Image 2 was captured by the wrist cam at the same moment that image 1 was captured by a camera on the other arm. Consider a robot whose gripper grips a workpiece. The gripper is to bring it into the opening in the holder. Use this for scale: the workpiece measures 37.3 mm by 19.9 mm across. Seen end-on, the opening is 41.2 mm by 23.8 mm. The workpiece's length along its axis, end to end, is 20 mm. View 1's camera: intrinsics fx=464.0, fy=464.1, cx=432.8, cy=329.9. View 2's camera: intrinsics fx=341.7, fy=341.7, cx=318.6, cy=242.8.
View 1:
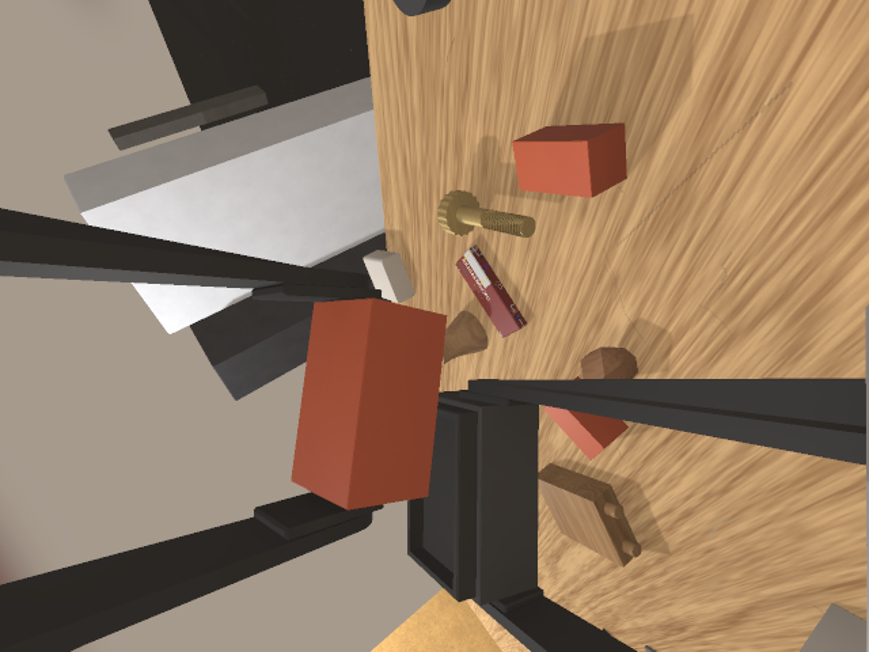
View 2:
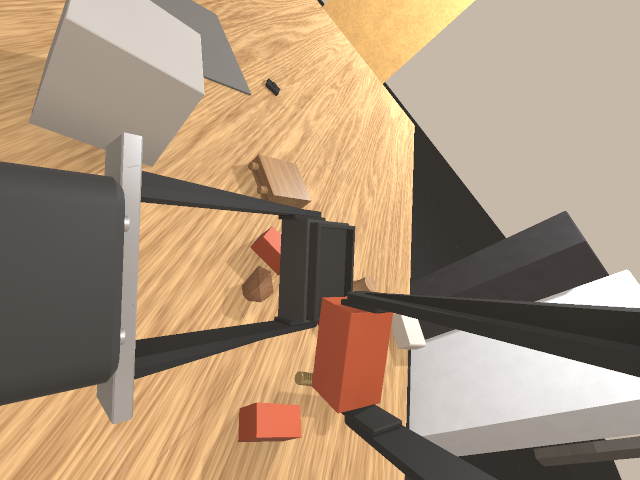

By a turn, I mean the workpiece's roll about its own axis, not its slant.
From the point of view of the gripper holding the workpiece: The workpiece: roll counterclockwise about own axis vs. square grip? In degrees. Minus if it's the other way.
-1
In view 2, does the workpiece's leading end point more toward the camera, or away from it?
away
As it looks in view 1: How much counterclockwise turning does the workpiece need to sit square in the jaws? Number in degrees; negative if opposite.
1
